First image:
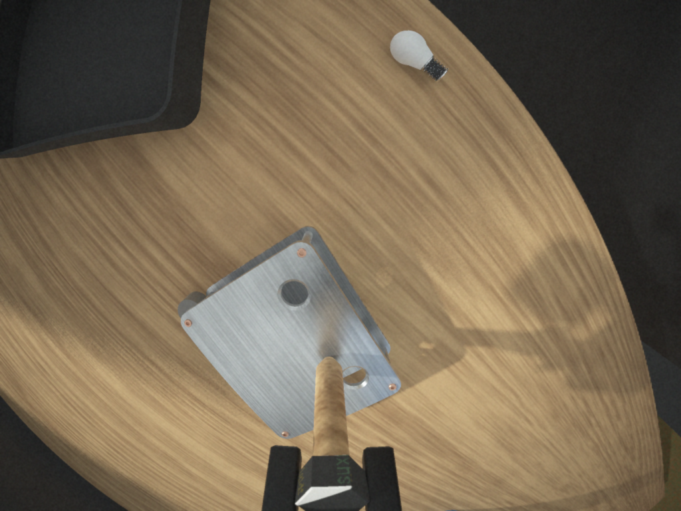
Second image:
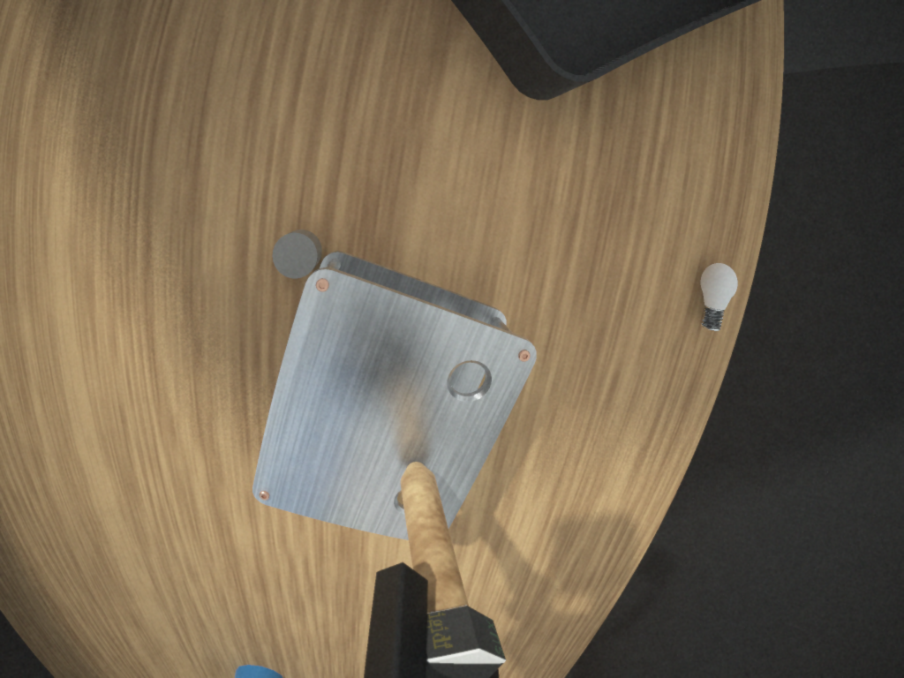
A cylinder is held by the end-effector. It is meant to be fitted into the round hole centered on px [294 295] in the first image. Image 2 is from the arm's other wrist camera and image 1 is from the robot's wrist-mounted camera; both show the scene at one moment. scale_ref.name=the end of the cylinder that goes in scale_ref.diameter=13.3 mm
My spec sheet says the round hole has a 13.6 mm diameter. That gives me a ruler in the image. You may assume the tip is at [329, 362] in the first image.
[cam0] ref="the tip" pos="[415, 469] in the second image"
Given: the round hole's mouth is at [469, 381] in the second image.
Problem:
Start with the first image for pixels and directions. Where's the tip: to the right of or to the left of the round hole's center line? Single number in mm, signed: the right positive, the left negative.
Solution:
22
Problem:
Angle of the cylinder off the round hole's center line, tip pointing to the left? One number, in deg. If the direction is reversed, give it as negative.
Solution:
1
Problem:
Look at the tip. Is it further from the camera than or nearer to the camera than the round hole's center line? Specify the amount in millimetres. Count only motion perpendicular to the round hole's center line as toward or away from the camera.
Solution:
further, 35 mm
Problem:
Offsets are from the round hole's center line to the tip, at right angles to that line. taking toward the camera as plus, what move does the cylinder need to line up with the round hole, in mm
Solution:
+35 mm
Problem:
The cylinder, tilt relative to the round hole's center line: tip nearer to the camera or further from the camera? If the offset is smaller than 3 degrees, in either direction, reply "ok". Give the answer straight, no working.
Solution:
ok
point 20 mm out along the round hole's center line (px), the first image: [288, 312]
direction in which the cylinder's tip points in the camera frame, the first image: [-0.04, -0.25, 0.97]
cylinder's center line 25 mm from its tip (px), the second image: [423, 511]
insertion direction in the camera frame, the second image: [-0.16, -0.33, 0.93]
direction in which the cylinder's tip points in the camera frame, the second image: [-0.18, -0.34, 0.92]
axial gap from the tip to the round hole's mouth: 1 mm
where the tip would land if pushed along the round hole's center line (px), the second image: [415, 467]
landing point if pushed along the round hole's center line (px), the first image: [329, 360]
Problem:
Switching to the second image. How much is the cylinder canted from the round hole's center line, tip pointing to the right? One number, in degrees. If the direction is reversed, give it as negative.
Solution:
-1
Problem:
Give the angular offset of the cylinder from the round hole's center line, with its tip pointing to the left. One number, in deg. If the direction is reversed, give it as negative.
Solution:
1
